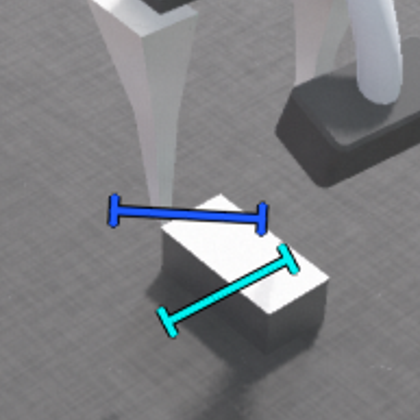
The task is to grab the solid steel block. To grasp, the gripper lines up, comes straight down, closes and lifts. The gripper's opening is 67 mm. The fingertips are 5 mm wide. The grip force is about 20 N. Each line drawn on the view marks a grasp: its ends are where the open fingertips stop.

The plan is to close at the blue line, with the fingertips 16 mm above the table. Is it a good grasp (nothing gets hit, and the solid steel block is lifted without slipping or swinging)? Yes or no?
No
